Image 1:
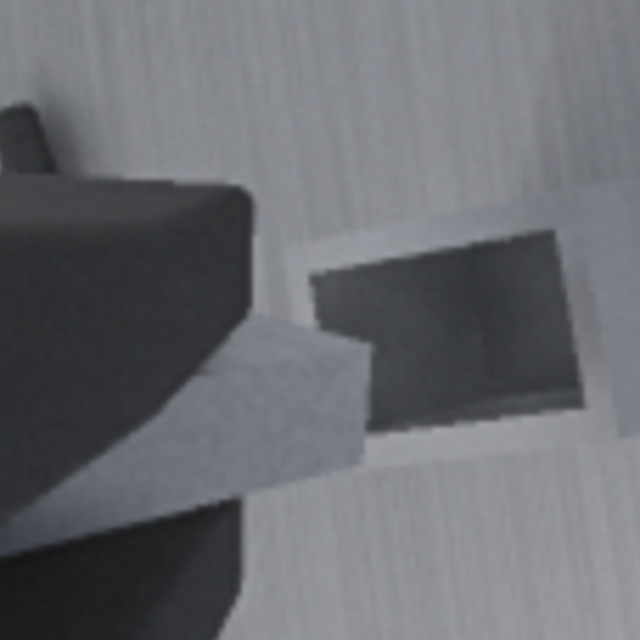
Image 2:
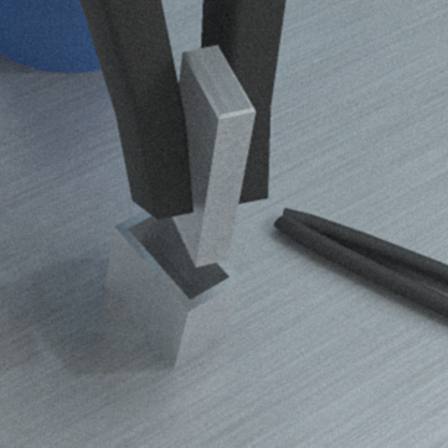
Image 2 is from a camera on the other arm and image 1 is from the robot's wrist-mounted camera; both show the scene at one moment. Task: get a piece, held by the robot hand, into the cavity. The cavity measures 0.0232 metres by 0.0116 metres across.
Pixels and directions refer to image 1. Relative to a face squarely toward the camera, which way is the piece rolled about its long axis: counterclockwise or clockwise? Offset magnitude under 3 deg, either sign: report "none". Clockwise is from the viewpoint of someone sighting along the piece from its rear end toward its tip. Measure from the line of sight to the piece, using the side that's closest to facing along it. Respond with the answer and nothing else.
clockwise
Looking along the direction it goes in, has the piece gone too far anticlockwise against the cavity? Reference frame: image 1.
No
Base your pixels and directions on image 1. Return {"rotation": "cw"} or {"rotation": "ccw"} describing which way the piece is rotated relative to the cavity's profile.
{"rotation": "cw"}
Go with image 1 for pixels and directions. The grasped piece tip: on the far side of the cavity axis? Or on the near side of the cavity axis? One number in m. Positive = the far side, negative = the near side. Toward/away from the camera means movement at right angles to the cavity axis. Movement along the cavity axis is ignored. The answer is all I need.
0.004
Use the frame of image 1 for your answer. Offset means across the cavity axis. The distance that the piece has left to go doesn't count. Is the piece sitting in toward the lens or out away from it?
out
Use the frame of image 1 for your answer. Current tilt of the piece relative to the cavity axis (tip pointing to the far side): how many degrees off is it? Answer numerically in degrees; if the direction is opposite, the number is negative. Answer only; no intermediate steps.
3
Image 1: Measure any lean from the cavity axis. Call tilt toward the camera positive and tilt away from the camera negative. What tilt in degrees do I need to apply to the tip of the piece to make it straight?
+3°
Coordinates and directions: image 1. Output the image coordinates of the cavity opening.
[440, 337]
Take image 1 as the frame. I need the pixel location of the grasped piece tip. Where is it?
[262, 371]
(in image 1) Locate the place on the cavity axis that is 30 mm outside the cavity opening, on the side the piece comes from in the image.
[64, 421]
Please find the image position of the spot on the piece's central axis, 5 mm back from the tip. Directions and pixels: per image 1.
[202, 383]
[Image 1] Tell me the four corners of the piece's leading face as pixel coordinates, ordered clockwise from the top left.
[168, 297], [371, 350], [362, 452], [161, 391]
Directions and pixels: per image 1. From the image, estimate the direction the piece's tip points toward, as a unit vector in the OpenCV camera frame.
[0.57, 0.02, 0.82]
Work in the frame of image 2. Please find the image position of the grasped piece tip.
[195, 231]
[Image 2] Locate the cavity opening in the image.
[178, 252]
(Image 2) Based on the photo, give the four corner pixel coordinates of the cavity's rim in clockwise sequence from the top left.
[127, 228], [166, 207], [229, 277], [190, 300]
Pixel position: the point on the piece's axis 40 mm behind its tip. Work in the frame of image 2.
[214, 103]
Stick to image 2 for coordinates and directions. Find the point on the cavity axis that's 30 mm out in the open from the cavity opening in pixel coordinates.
[197, 168]
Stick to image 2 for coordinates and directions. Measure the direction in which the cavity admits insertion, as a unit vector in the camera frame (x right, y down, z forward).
[-0.06, 0.67, 0.74]
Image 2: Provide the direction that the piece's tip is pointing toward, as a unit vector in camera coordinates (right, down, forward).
[-0.01, 0.70, 0.72]
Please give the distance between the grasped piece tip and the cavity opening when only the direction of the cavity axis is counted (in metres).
0.012 m
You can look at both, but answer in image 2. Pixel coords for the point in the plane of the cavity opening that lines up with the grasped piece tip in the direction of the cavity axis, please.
[187, 264]
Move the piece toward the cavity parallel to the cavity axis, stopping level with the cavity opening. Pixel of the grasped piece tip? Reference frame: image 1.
[401, 341]
